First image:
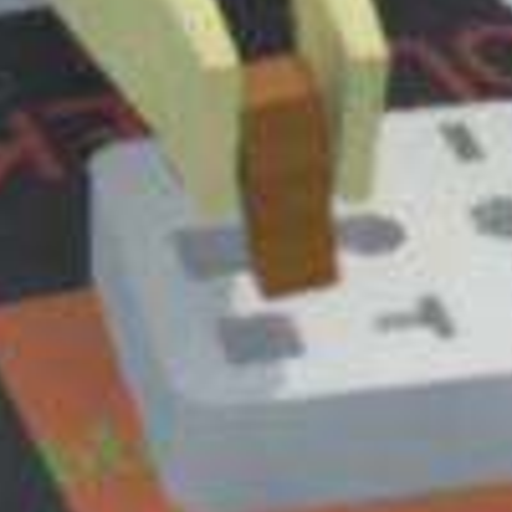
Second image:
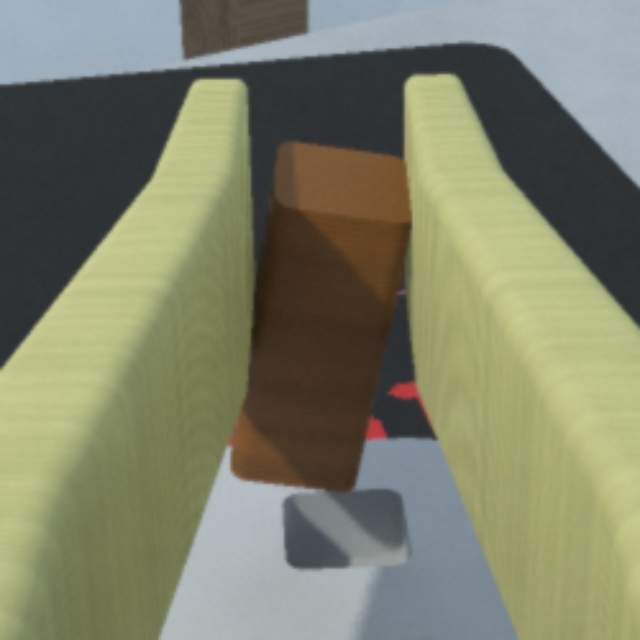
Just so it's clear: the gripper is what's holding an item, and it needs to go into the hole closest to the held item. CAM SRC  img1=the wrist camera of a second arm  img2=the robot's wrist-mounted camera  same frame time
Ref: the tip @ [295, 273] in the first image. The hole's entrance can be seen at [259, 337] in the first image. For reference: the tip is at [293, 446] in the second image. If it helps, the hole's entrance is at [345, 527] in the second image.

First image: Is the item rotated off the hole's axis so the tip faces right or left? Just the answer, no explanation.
right

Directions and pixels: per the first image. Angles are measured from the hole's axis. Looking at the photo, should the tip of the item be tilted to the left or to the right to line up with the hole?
To the left.

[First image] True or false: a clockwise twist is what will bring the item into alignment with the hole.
False

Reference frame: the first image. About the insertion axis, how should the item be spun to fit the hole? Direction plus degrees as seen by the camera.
CCW 3.1°

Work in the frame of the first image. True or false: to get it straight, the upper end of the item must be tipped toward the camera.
True

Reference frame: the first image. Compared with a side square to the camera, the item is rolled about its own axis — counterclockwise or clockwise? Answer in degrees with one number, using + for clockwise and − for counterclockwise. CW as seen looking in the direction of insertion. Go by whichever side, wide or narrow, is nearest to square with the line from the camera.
-7.7

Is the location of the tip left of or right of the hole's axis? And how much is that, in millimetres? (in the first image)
right, 4.9 mm

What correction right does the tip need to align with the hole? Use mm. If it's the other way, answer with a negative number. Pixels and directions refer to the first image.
-4.9

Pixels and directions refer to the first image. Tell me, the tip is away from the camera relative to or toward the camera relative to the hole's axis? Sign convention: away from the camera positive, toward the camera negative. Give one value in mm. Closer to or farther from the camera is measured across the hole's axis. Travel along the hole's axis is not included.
+1.8

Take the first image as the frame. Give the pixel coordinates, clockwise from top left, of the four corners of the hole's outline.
[209, 319], [288, 309], [310, 357], [228, 366]

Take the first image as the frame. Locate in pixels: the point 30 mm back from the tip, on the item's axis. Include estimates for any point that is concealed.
[270, 89]

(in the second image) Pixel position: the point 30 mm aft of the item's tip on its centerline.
[342, 192]

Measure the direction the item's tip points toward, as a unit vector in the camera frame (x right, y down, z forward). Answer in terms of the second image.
[-0.16, 0.86, 0.48]

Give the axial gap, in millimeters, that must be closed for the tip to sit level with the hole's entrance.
10.8 mm

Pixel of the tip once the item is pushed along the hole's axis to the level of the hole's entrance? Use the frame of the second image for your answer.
[296, 532]

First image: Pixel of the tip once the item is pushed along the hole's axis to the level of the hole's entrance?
[290, 333]
